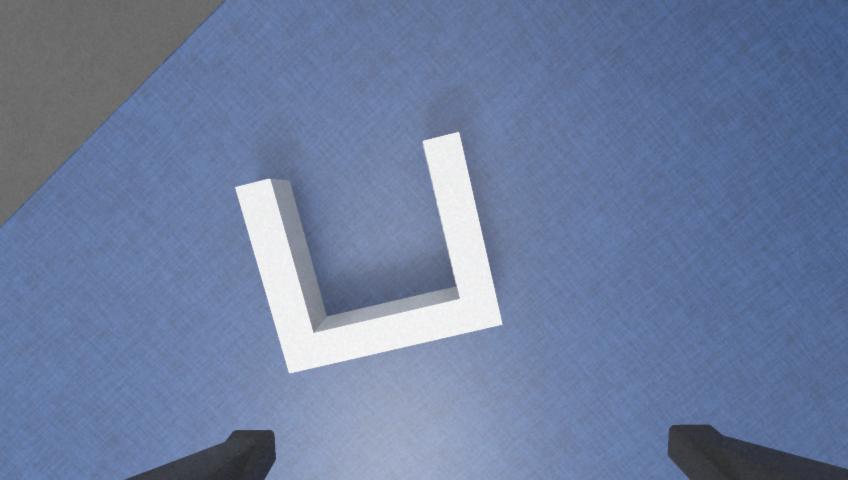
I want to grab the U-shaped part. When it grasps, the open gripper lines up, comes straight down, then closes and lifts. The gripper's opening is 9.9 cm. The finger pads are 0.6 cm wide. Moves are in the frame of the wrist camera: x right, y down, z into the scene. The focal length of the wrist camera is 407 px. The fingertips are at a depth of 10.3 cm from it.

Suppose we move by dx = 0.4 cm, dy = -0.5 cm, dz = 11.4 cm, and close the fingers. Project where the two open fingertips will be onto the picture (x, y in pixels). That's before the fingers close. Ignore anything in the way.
(360, 327) and (546, 325)

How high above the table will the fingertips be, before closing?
1.6 cm

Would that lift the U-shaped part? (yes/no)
no
